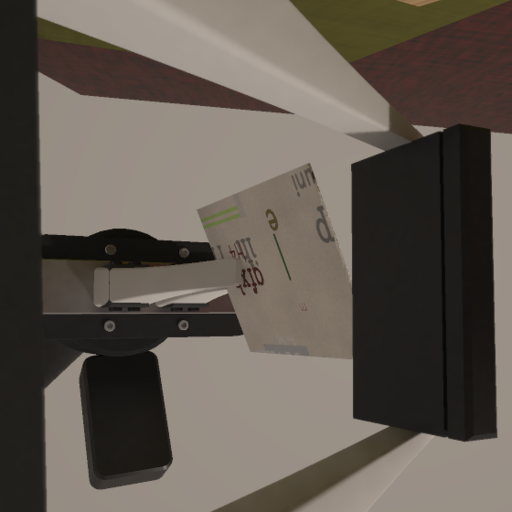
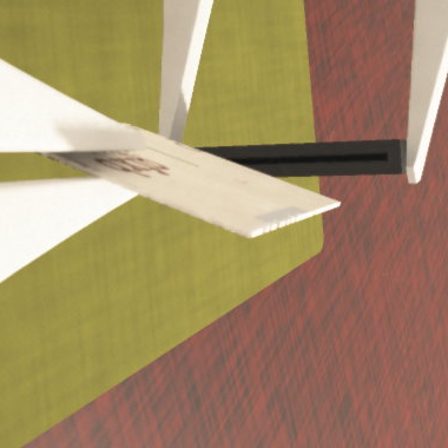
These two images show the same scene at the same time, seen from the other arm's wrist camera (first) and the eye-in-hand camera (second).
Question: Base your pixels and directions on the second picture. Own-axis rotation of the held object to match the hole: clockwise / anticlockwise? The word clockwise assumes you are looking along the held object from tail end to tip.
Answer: anticlockwise
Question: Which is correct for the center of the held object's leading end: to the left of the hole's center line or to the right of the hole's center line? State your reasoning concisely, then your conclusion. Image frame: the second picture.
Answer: Tip at (228, 162), hole at (268, 161)
Gap along the axis ≈ 10.9 mm
Pushed straight in, it lands at (239, 162)
Its miss has a component of 28.9 px to the left
Scale that way ≈ 4.04 px/mm
Offset = 28.9 / 4.04 = 7.2 mm
Final answer: left
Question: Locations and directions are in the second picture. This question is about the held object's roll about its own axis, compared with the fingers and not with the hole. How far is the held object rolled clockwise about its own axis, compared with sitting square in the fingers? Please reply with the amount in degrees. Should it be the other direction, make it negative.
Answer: 22
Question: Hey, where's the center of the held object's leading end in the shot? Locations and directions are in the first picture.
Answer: (344, 263)
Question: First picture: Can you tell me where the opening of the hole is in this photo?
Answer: (366, 289)
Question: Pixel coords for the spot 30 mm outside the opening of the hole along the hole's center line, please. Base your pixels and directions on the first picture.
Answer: (310, 294)
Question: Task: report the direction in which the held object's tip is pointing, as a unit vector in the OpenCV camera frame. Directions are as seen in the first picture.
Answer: [0.54, -0.07, -0.84]
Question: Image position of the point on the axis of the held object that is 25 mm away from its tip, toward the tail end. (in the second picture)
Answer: (198, 164)
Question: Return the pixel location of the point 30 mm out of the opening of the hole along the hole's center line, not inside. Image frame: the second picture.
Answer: (238, 162)
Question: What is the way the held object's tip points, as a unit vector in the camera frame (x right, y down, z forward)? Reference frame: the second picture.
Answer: [0.41, 0.06, 0.91]
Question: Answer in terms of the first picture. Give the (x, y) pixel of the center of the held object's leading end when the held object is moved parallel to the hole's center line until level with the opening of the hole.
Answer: (366, 260)
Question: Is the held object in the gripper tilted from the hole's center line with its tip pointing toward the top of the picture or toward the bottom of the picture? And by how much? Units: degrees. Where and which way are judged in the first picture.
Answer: 0°
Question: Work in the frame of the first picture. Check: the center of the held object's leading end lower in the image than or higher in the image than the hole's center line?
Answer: higher
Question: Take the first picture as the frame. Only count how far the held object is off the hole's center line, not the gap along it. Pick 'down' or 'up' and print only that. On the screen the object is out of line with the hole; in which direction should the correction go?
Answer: down
